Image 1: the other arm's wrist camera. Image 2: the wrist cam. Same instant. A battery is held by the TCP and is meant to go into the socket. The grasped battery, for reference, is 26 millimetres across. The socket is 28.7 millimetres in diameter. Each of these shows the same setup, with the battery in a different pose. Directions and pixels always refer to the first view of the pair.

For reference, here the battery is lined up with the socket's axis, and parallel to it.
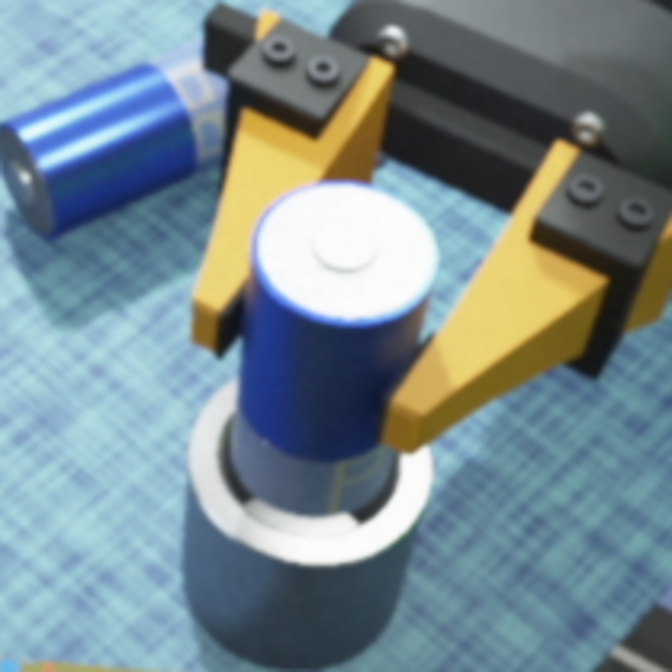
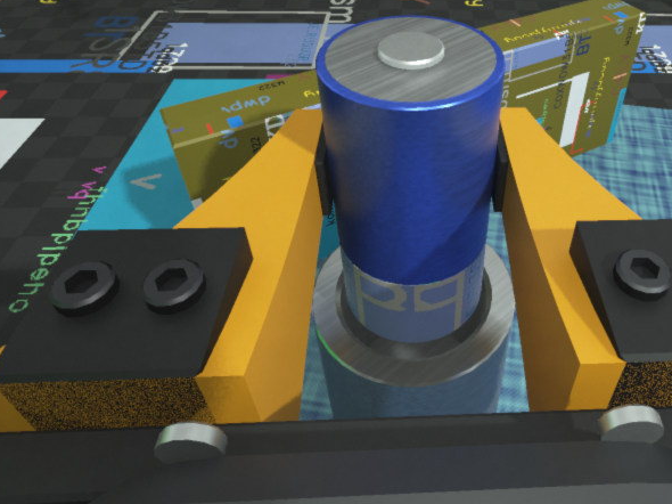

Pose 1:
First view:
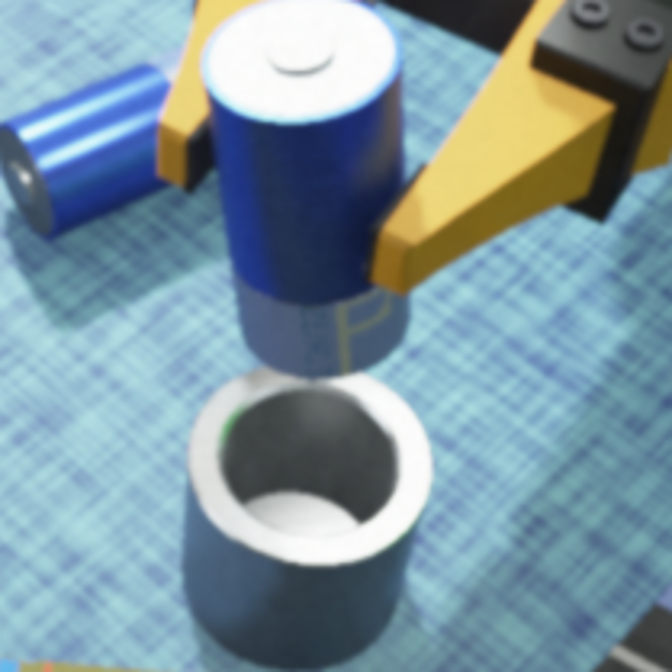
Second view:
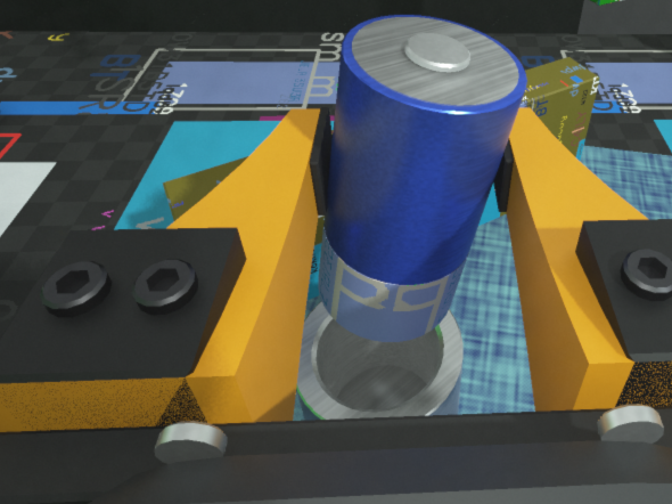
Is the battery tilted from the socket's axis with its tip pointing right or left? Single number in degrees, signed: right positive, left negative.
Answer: 10
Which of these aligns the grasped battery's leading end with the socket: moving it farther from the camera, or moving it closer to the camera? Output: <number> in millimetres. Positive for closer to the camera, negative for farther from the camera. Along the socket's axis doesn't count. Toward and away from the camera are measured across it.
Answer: 5.4
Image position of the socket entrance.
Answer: [310, 457]
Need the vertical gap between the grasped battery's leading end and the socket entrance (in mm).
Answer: 29.6

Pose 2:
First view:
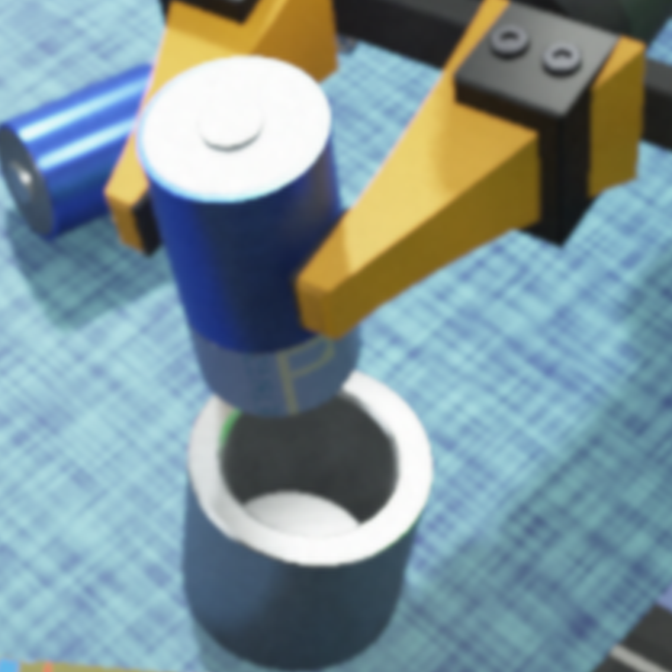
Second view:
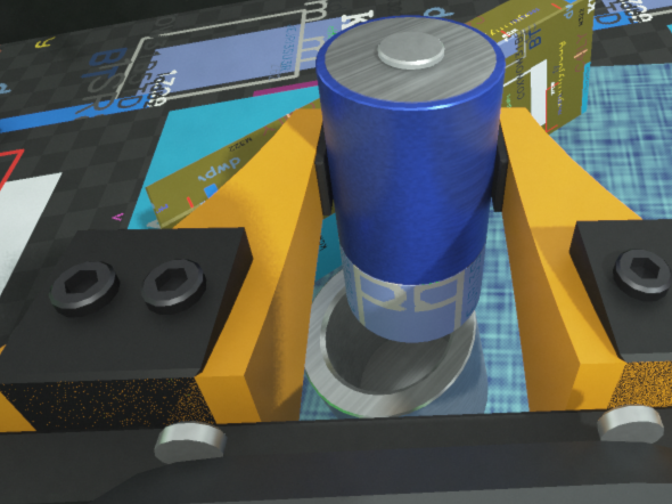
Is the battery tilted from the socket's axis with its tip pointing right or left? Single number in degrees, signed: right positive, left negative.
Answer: 12
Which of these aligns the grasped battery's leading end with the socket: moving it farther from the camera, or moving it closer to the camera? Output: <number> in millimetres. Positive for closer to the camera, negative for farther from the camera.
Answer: 6.2
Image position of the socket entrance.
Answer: [310, 457]
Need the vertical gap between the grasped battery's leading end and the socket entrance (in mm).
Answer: 19.3
